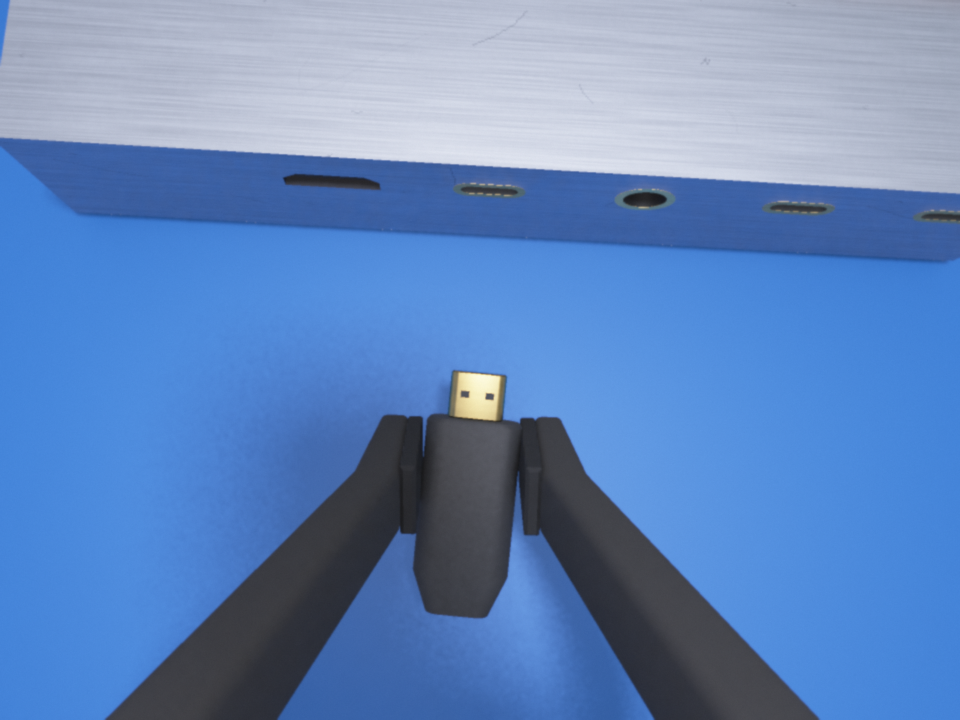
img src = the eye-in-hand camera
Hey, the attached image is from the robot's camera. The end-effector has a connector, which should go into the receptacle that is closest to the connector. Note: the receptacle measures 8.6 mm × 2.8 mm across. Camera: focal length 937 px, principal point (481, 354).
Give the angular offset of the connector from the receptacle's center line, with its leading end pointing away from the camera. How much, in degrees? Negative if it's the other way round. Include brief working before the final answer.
If it were straight, the connector would be seen about 80° from end-on
It's seen about 94° from end-on
Its tail end leans 94 - 80 = 14° away from the camera, so its leading end points towards the camera
So: -14
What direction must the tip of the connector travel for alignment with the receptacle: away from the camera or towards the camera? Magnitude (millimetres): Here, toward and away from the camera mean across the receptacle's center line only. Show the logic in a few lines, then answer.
Leading end at (479, 372), receptacle at (489, 190)
Gap along the axis ≈ 27.3 mm
Pushed straight in, it lands at (487, 197)
Its miss has a component of 7.0 px away from the camera
Scale that way ≈ 2.33 px/mm
Offset = 7.0 / 2.33 = 3.0 mm
So: towards, 3.0 mm
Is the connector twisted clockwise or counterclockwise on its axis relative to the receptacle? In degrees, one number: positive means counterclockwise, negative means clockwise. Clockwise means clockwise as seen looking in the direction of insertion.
2
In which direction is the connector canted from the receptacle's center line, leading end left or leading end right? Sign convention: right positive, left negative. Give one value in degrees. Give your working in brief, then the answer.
Leading end at (479, 372)
30 mm back along its center line: (460, 571)
If it were straight, that would be at (470, 579)
The difference has a component of 11.2 px left
At about 6.85 px/mm, that's 11.2 / 6.85 = 1.6 mm
Its tail end leans asin(1.6 / 30) = 3° that way, so its leading end points right
So: 3
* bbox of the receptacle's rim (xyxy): [461, 186, 517, 195]
